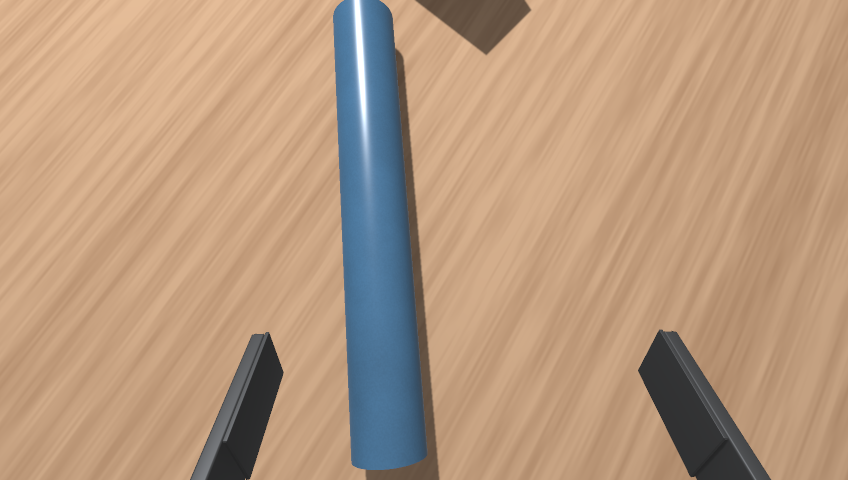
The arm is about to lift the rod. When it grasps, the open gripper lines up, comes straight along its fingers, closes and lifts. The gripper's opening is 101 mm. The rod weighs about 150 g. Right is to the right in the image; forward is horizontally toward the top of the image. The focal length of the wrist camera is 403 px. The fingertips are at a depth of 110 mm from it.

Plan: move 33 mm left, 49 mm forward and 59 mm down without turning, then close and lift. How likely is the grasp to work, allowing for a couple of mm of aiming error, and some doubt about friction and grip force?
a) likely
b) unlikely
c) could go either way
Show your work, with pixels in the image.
Open fingertips: (260, 231) and (487, 229)
Their height above the table: 24 mm
Way in: clear.
The fingers overlap it by 21 mm from their tips.
Width at the pads: 30 mm
Once gripped, the pads press on it about 5° from head-on.
Weight: about 150 g
Center of mass: (374, 211)
The pads can hold that.
Answer: a

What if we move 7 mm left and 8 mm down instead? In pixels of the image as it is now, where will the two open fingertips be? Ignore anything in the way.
(263, 351) and (608, 349)

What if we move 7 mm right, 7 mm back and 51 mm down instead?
(339, 364) and (596, 362)

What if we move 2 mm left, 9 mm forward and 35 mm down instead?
(306, 322) and (585, 321)
